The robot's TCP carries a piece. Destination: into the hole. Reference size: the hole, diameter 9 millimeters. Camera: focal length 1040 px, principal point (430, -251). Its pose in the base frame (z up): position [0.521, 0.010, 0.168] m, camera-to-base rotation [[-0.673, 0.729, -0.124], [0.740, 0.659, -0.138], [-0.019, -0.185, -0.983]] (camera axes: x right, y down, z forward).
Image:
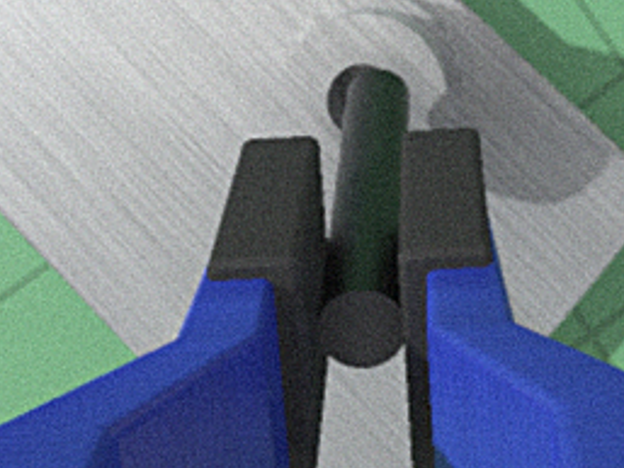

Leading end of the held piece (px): (378, 97)
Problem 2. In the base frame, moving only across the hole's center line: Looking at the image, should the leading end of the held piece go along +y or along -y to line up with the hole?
-y
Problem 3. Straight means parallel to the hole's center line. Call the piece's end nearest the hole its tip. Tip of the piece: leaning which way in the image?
Left
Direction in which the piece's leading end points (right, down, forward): [-0.01, -0.19, 0.98]
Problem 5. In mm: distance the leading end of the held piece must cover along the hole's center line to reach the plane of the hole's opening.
Unclear from nearly end-on: about 0 to 11 mm. A side view would settle it.
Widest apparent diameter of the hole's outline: 75 px
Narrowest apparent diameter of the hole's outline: 71 px
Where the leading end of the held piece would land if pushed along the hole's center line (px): (382, 88)
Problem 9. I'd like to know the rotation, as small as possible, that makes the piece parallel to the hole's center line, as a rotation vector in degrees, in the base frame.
[16, -15, 0]
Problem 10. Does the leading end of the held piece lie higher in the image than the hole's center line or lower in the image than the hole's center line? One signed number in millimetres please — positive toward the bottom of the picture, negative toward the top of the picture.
-1.5
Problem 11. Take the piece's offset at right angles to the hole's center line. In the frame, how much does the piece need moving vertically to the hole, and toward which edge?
1.5 mm, toward the bottom edge
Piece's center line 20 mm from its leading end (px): (370, 202)
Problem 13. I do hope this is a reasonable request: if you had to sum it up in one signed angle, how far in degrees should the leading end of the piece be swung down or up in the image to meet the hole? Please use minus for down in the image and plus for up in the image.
-22°
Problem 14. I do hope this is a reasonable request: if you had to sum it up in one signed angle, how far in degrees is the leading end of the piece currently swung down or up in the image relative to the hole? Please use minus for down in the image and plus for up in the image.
+22°
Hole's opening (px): (362, 100)
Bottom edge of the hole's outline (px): (361, 138)
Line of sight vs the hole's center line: 9 deg
